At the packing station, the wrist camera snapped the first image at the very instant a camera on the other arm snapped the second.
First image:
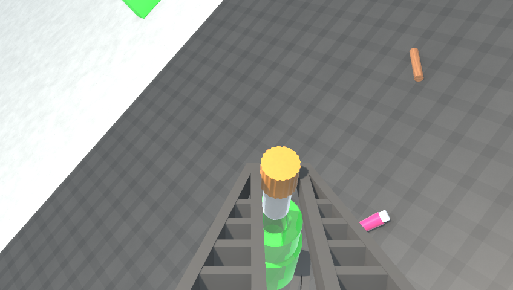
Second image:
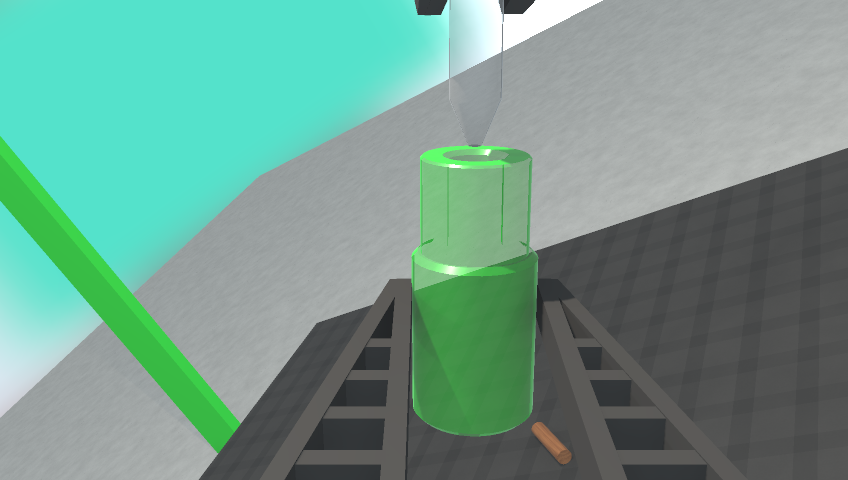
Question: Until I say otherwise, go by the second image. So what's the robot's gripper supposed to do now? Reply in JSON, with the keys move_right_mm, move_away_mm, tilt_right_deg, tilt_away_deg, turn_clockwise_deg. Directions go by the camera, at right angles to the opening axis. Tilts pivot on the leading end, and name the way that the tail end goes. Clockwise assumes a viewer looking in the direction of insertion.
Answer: {"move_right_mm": 0.2, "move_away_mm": -0.1, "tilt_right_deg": 0, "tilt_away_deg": 0, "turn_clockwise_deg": 0}
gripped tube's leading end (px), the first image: (274, 216)
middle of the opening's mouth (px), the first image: (274, 219)
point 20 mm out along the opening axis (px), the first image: (278, 191)
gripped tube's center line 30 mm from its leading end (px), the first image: (279, 171)
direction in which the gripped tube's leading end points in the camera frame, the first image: [-0.02, 0.53, 0.85]
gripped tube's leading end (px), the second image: (474, 145)
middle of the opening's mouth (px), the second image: (475, 155)
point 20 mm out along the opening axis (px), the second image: (477, 28)
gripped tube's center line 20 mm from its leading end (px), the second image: (476, 18)
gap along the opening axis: 1.5 mm
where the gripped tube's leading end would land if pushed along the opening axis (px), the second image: (474, 154)
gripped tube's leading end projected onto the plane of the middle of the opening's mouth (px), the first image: (274, 218)
